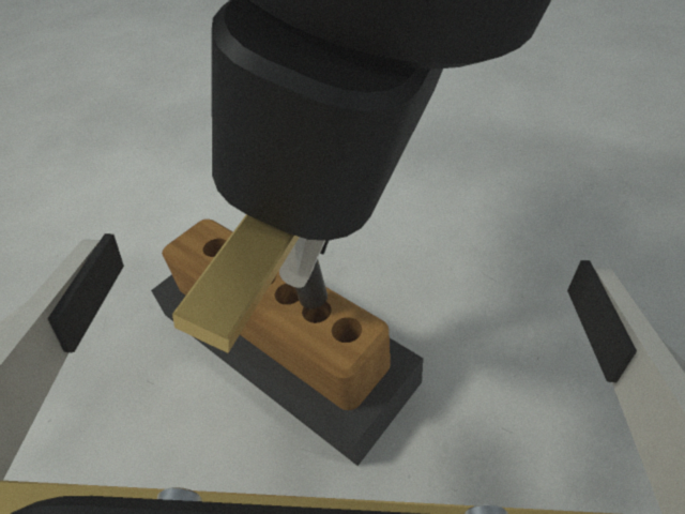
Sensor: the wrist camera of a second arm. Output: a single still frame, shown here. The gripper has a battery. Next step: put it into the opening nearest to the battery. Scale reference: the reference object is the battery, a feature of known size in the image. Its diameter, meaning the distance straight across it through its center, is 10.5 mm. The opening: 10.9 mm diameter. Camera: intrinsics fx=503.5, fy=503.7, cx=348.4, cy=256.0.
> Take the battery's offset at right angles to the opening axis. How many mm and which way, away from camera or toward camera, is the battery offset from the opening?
2.1 mm away from the camera.
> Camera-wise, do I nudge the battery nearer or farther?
nearer
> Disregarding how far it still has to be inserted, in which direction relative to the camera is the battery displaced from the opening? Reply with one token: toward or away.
away
